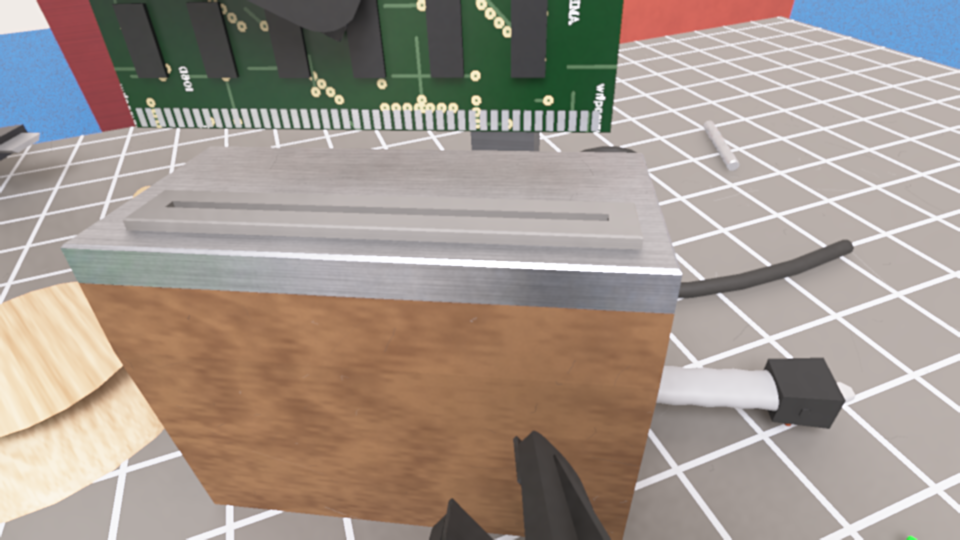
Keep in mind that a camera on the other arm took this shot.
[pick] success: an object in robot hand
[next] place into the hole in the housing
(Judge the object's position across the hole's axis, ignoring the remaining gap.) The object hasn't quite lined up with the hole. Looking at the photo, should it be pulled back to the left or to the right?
It should be pulled back to the right.

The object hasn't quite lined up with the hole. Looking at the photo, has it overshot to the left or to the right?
It has overshot to the left.
